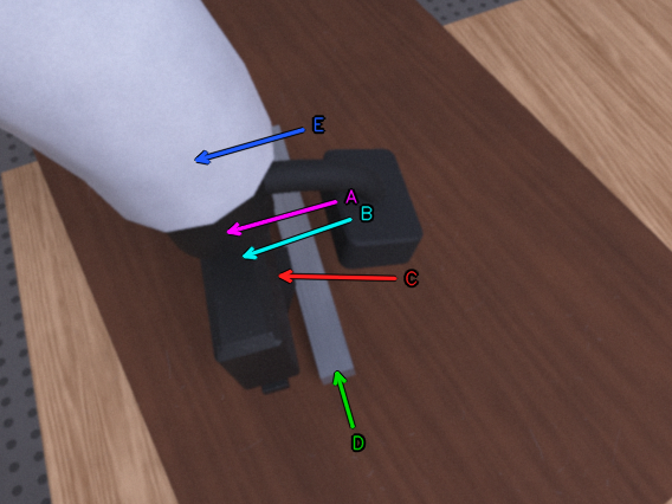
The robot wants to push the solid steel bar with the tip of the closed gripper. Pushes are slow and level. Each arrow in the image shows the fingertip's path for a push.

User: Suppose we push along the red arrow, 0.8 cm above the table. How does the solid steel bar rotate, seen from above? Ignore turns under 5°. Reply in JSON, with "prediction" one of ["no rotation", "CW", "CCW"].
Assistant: {"prediction": "CW"}
